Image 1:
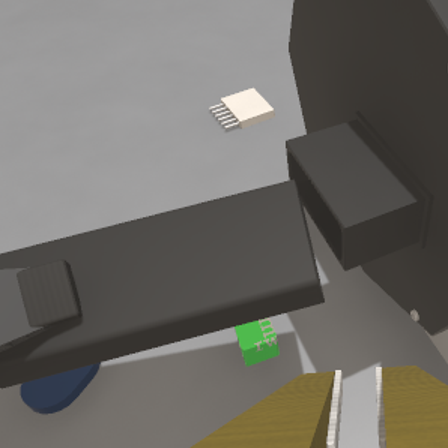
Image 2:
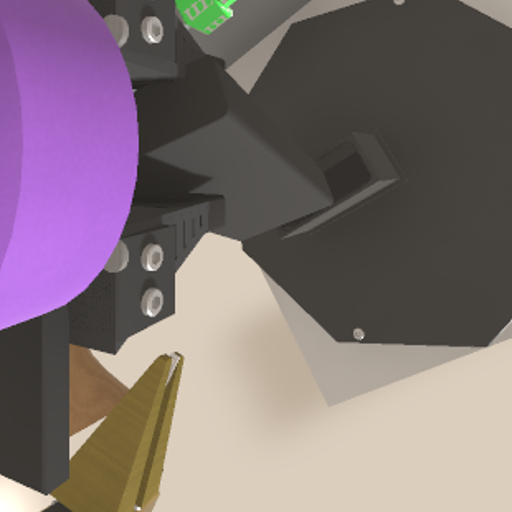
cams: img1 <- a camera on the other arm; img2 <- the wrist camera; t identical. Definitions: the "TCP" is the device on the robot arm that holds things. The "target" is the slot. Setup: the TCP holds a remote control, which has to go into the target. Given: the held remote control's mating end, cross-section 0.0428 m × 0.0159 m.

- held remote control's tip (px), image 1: (309, 238)
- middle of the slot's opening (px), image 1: (313, 203)
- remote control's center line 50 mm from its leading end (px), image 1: (161, 277)
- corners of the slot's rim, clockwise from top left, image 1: (287, 149), (341, 228), (341, 262), (291, 183)
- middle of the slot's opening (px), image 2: (314, 187)
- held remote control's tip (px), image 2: (278, 205)
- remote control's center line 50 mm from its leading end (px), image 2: (230, 177)
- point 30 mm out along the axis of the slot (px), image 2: (281, 191)
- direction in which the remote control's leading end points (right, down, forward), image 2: [0.37, 0.28, 0.89]
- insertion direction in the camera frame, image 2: [0.51, 0.02, 0.86]
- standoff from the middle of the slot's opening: 8 mm
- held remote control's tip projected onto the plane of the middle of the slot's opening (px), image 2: (287, 203)
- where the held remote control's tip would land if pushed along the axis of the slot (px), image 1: (330, 230)

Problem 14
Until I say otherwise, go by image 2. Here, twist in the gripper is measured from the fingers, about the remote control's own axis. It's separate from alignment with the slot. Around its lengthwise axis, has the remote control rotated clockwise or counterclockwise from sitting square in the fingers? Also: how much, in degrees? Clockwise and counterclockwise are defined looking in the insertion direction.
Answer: counterclockwise, 25°

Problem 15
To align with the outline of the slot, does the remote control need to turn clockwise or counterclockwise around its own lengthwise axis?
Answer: counterclockwise

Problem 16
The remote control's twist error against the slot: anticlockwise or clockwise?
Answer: The twist error is clockwise.

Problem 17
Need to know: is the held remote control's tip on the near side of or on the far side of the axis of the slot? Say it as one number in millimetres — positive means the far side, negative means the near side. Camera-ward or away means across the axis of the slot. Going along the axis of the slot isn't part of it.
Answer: +13

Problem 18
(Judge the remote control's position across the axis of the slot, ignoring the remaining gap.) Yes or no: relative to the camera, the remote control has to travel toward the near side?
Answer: Yes

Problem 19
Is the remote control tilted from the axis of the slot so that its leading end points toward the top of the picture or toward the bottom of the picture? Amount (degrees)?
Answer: down, 13°

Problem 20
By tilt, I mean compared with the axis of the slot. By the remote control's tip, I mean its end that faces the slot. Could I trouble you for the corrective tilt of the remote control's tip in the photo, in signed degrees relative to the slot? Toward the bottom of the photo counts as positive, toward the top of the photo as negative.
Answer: -13°

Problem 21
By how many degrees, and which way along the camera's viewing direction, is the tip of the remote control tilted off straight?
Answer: 11° away from the camera

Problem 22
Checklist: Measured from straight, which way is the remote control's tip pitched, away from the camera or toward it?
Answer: The tip is pitched 11° away from the camera.

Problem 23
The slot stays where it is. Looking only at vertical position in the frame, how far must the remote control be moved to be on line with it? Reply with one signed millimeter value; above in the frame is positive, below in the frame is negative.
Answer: +5 mm

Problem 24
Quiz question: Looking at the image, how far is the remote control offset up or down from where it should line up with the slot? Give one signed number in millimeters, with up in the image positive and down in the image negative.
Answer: -5 mm

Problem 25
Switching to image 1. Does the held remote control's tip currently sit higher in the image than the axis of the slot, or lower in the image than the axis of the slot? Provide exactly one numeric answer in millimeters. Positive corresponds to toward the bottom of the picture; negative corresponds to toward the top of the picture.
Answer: +11

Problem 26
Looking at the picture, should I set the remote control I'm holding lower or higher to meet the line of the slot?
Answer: higher

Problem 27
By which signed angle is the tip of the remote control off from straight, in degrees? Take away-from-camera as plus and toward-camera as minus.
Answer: -16°
